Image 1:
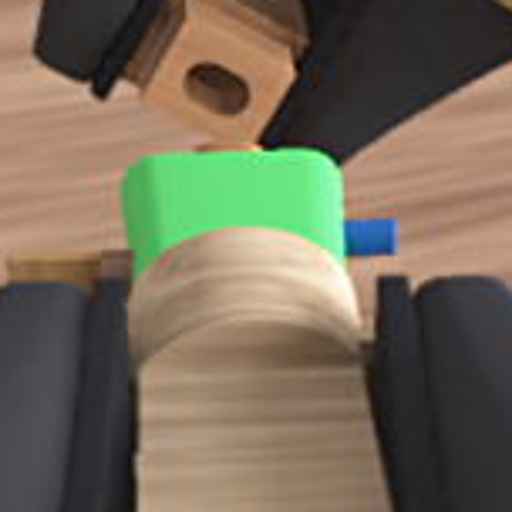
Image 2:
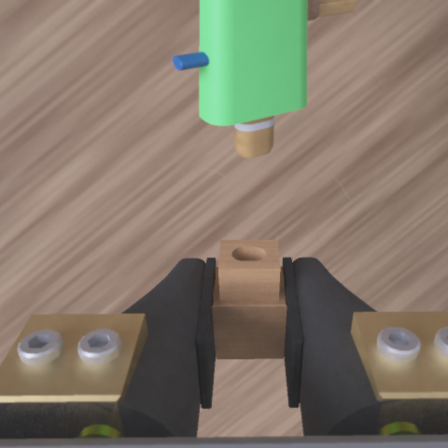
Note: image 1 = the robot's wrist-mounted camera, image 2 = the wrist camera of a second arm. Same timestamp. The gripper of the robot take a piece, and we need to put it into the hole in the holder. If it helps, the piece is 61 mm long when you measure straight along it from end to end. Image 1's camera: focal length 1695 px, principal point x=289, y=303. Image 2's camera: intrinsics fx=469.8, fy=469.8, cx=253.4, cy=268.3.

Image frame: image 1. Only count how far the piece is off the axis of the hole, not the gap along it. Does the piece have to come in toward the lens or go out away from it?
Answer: out
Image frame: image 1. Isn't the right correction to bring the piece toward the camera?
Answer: No
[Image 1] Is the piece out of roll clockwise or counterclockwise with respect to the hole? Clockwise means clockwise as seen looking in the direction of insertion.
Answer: counterclockwise
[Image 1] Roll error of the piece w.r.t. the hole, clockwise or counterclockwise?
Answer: counterclockwise
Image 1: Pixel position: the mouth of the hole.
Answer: x=216, y=89
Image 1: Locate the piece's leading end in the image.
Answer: x=227, y=161
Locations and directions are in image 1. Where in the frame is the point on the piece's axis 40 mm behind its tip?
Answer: x=252, y=422
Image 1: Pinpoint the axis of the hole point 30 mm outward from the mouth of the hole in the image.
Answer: x=229, y=227
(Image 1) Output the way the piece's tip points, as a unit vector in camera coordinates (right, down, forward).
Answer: [-0.07, -0.47, 0.88]
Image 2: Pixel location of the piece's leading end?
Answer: x=254, y=151
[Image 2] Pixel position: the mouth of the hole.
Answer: x=249, y=253
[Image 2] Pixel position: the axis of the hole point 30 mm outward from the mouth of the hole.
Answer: x=248, y=97
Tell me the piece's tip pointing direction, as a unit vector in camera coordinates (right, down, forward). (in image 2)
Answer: [0.00, 0.78, 0.63]
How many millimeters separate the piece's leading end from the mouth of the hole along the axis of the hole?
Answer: 22.0 mm
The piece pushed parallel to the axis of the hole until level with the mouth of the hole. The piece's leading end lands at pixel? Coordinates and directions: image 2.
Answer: x=254, y=259
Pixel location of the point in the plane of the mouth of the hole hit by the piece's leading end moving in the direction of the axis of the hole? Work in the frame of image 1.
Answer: x=218, y=67
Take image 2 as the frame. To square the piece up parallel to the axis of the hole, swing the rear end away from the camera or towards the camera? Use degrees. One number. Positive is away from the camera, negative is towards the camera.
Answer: 0
